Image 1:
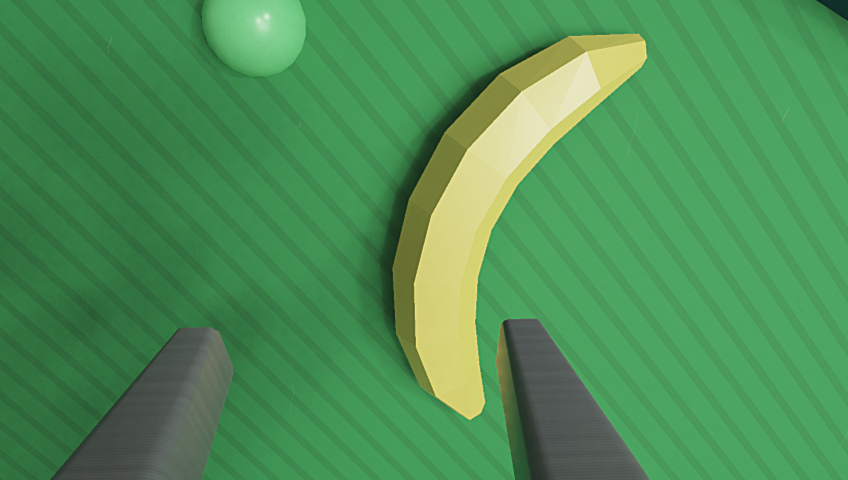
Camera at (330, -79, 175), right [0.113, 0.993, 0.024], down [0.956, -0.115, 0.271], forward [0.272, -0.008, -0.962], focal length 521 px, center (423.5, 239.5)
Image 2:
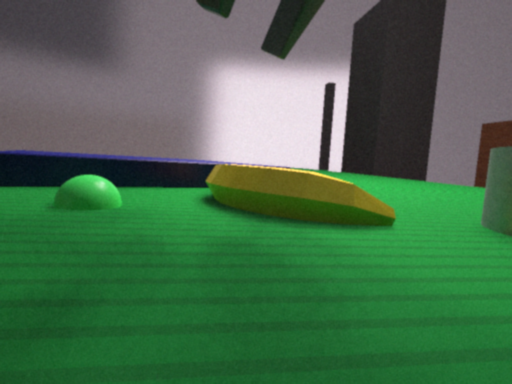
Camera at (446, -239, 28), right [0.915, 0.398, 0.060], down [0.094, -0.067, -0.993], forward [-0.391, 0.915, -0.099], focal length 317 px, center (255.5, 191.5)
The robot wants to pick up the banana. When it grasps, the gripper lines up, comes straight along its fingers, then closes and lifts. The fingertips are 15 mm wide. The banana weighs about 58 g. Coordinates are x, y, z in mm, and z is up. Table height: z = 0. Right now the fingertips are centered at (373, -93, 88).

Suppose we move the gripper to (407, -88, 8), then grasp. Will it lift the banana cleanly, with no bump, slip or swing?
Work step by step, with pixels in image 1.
Open fingertips: (341, 326) and (484, 322)
Their height above the table: 8 mm
Way in: clear.
The fingers overlap it by 17 mm from their tips.
Width at the pads: 27 mm
Once gripped, the pads press on it about 5° from head-on.
Weight: about 58 g
Center of mass: (475, 223)
The pads can hold that.
Answer: Yes

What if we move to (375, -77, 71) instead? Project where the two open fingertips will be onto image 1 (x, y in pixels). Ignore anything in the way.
(328, 308) and (559, 302)

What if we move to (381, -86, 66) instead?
(298, 327) and (516, 321)

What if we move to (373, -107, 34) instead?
(243, 264) and (420, 260)

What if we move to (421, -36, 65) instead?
(525, 451) and (724, 444)
